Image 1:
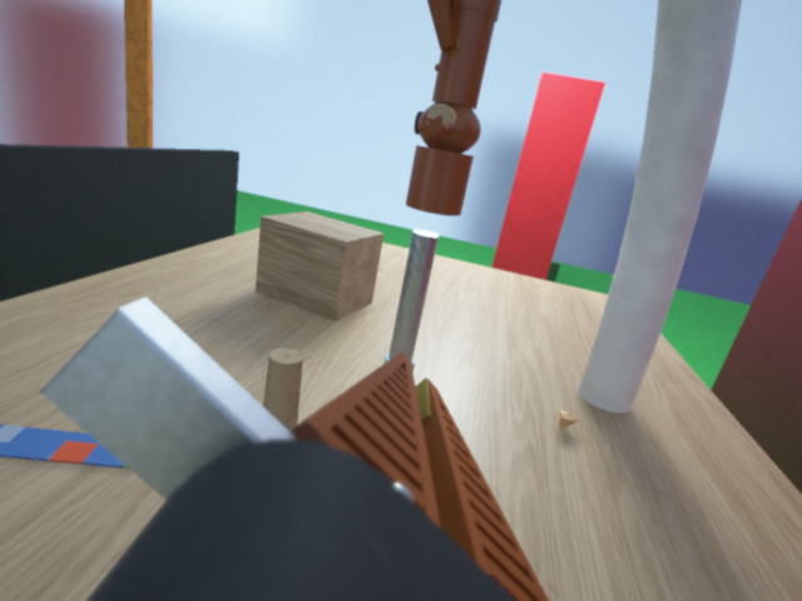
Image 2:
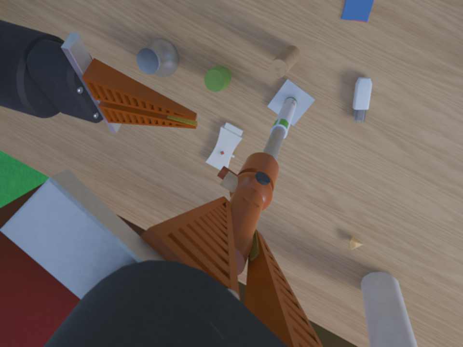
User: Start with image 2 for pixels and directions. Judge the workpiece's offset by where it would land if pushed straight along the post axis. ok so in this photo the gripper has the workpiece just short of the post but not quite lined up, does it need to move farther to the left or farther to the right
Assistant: farther to the right
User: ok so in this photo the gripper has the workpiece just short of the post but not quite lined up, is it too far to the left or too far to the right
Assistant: too far to the left
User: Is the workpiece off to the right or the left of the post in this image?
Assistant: The left
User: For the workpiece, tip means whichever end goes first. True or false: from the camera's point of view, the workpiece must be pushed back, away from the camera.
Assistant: False
